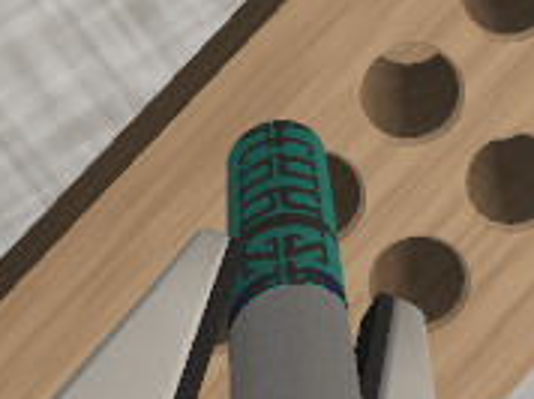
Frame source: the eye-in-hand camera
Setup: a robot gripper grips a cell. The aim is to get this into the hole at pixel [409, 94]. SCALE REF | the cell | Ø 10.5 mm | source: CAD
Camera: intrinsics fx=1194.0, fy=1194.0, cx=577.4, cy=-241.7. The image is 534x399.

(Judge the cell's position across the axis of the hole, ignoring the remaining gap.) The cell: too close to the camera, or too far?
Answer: Too far
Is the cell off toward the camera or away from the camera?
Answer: away from the camera
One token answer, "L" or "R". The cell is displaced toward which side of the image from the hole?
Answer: L
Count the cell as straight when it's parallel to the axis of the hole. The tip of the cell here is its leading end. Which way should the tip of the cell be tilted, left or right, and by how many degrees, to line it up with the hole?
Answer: Right, 9 degrees
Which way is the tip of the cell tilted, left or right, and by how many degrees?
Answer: Left, 9 degrees
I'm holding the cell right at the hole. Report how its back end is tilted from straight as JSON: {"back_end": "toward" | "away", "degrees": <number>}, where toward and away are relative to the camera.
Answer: {"back_end": "away", "degrees": 7}
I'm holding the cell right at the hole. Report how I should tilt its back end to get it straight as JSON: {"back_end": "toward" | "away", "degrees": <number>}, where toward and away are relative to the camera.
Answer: {"back_end": "toward", "degrees": 7}
